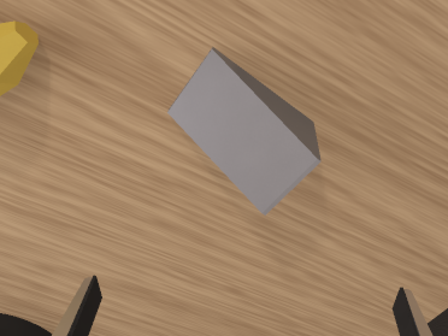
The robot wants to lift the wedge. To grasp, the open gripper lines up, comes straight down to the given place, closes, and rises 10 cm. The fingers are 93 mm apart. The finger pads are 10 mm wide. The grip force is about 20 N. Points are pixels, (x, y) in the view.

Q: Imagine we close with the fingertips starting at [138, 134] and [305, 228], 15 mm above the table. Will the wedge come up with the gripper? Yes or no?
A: No
